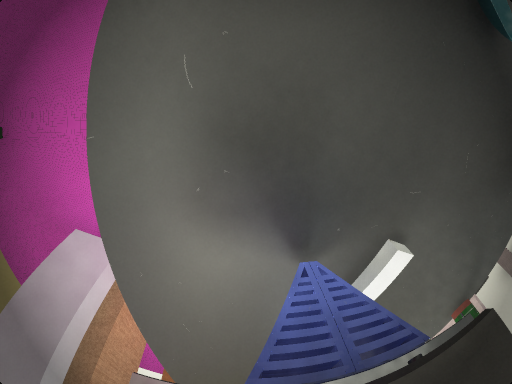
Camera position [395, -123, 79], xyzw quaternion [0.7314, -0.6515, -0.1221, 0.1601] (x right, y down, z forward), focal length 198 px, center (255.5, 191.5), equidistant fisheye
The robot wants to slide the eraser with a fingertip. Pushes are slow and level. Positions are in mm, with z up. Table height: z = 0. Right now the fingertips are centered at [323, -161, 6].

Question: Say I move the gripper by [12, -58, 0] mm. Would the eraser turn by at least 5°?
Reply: Yes

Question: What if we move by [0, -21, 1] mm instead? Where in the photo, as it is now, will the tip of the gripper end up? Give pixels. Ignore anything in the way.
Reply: [342, 269]

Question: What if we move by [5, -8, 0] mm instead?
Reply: [323, 260]

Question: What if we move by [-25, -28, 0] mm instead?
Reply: [336, 294]
